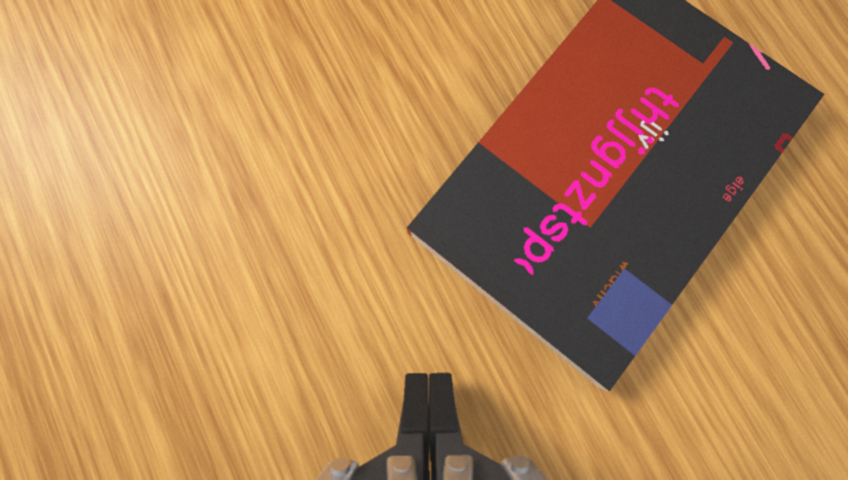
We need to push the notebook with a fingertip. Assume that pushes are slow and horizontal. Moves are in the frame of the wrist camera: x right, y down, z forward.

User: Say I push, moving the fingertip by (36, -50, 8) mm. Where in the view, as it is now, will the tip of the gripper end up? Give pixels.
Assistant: (529, 253)

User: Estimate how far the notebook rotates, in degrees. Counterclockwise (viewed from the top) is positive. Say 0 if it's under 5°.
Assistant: 0

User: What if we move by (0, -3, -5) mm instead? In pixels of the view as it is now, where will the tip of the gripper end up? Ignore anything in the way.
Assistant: (429, 397)

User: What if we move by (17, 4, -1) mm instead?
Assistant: (480, 412)
